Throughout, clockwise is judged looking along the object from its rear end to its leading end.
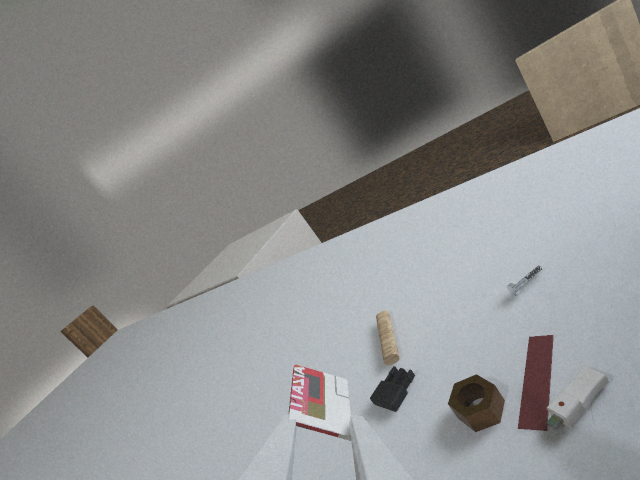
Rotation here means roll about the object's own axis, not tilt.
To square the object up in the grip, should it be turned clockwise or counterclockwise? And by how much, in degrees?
18° counterclockwise
